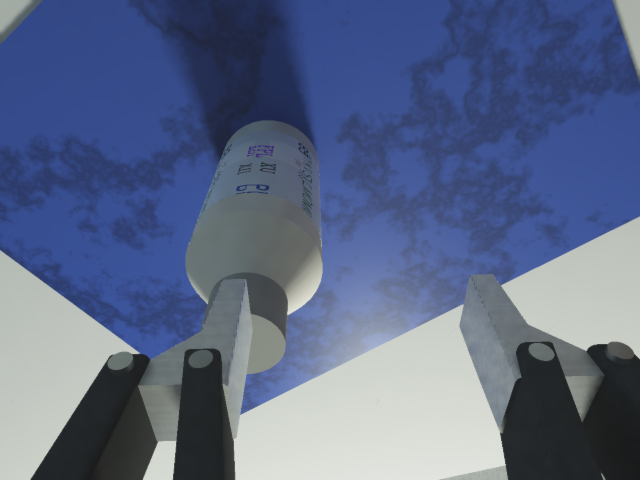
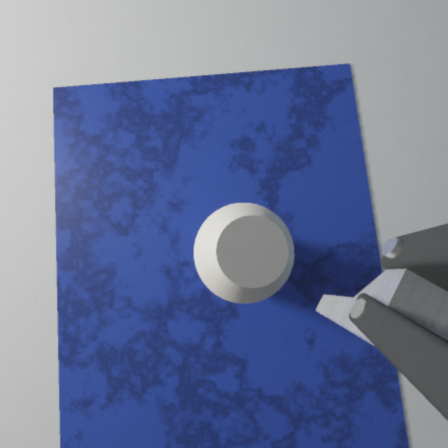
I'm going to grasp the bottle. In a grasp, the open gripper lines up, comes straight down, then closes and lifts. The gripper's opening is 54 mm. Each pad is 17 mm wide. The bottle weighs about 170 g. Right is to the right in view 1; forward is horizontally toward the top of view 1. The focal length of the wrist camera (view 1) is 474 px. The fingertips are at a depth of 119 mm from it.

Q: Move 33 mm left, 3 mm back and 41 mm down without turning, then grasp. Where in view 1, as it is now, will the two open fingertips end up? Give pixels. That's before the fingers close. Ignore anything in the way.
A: [163, 229] and [329, 226]

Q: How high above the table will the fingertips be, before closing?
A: 111 mm

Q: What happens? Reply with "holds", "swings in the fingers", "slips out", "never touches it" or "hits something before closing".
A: never touches it
